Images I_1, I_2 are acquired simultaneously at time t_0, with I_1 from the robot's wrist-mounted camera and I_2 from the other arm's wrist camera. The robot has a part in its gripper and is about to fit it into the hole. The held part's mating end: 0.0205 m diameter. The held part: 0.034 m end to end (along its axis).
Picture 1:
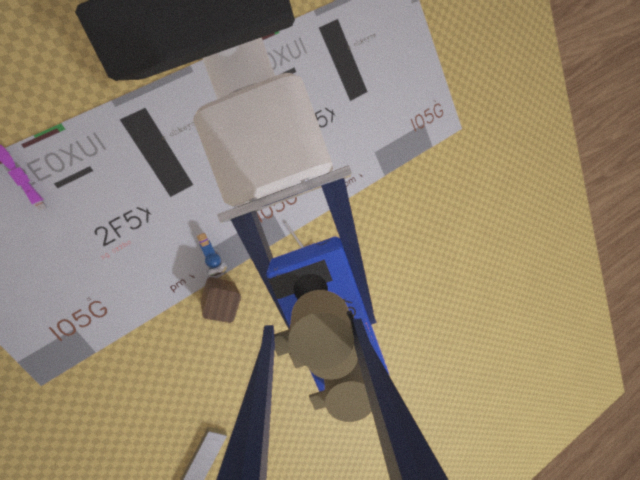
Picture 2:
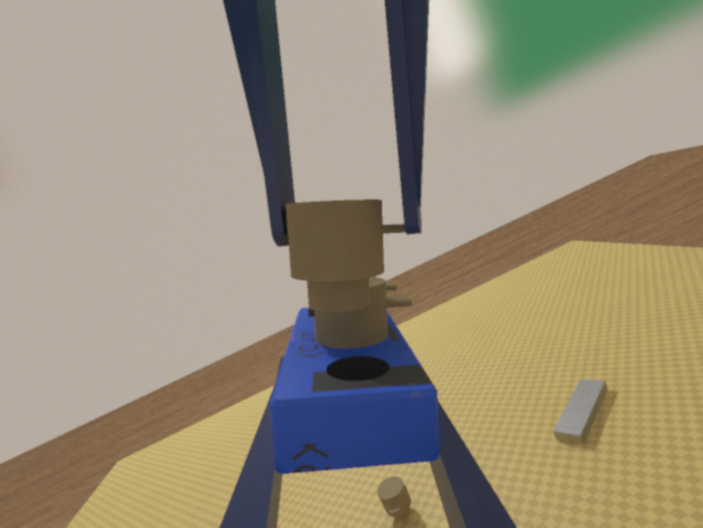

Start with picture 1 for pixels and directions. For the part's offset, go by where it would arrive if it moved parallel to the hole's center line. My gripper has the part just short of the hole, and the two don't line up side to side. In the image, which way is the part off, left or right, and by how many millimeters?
Right, 5.3 mm
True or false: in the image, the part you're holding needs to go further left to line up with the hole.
True
